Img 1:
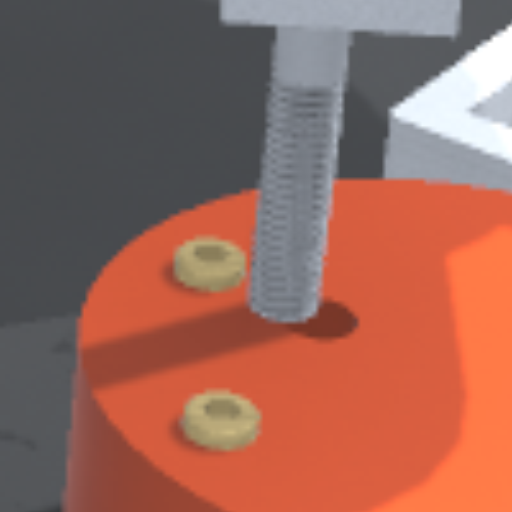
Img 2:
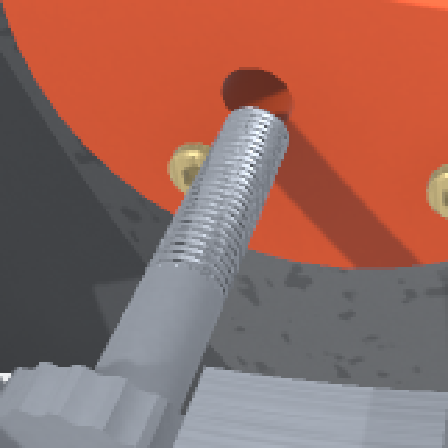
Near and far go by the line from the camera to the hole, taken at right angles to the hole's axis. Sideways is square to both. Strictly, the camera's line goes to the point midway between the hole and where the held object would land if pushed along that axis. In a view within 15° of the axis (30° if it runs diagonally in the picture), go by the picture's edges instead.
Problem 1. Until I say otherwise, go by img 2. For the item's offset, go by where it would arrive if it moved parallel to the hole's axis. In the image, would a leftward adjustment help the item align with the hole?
Yes

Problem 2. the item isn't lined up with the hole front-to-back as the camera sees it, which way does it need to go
forward, toward the camera

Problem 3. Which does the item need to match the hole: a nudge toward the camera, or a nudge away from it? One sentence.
It needs a nudge toward the camera.
